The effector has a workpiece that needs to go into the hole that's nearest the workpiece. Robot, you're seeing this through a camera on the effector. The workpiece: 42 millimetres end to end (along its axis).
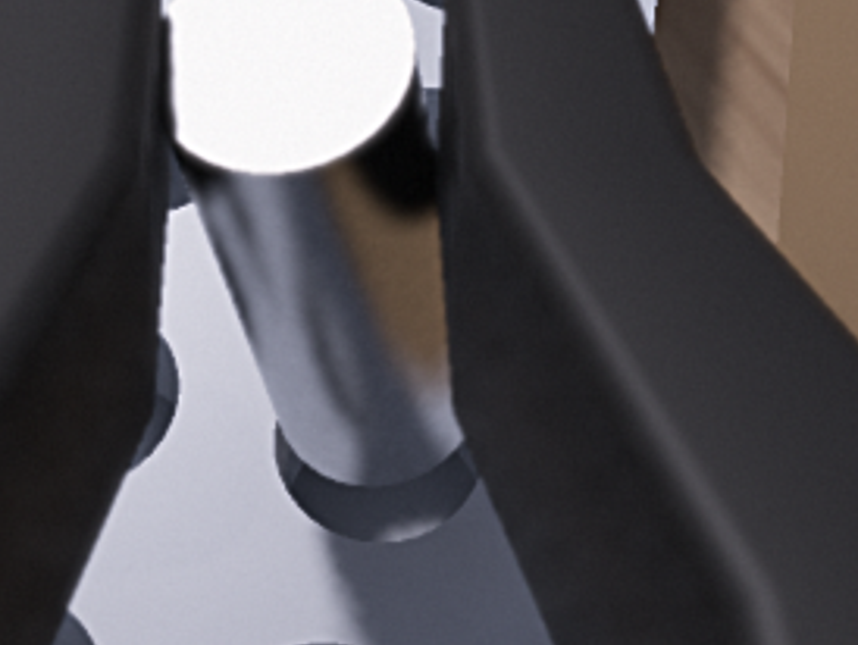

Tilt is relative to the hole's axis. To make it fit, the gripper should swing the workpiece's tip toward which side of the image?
Left
